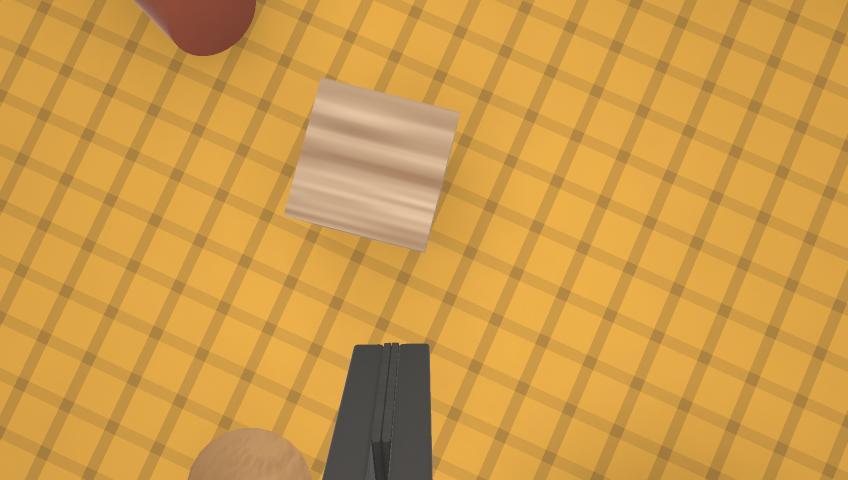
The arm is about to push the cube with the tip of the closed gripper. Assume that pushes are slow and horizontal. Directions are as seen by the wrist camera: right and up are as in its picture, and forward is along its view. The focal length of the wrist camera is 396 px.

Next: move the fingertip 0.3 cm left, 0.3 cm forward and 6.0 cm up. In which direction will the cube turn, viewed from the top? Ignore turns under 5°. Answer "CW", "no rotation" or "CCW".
CCW
